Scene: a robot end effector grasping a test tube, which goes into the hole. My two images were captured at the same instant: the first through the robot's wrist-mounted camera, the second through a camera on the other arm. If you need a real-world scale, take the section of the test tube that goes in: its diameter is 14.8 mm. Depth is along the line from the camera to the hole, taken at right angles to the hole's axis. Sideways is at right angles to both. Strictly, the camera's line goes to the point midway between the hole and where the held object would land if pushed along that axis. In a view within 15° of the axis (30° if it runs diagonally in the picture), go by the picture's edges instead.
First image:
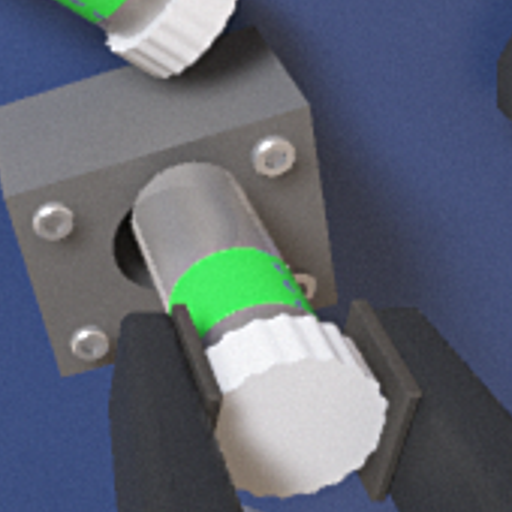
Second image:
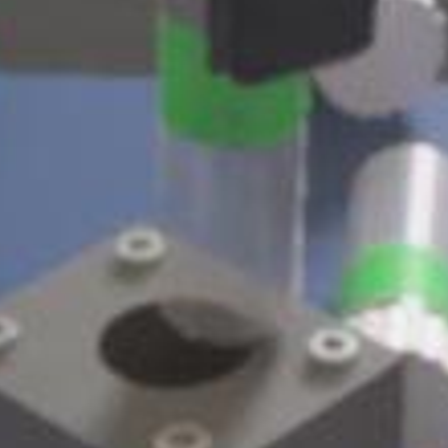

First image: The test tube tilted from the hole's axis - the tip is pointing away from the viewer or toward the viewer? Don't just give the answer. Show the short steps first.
Tip at (185, 208)
30 mm back along its center line: (247, 334)
If it were straight, that would be at (245, 342)
The difference has a component of 7.2 px toward the viewer
At about 6.66 px/mm, that's 7.2 / 6.66 = 1.1 mm
Its rear end leans asin(1.1 / 30) = 2° that way, so its tip points away from the viewer
So: away
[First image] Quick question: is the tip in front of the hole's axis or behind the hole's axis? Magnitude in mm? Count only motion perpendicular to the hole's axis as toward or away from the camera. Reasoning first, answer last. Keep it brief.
The first image: tip at (185, 208), hole at (175, 240)
The second image: tip at (228, 310), hole at (175, 342)
Let g be the gap along the axis, d the offset away from the first image's camera, and s the offset to the right in the first image
s ≈ 3.0 mm
In the first image it looks -3.5 mm out along the axis: 0.58 g + 0.81 d - 0.01 s = -3.5
In the second image it looks 3.1 mm out along the axis: 0.83 g - 0.43 d - 0.35 s = 3.1
Solving: g = 2.0 mm, d = -5.7 mm
So: in front, 5.7 mm
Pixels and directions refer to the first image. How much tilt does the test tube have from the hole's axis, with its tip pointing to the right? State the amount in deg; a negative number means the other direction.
-1
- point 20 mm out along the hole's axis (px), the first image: (210, 325)
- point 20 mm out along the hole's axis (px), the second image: (168, 176)
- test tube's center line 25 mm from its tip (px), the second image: (232, 94)
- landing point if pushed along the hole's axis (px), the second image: (229, 326)
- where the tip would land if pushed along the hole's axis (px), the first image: (182, 200)
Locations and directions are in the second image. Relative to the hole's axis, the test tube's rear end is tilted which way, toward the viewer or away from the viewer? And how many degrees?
away, 1°
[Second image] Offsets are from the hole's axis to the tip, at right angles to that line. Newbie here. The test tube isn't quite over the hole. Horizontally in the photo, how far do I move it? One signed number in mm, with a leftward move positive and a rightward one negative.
+5.8 mm
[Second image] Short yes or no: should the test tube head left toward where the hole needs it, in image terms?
Yes
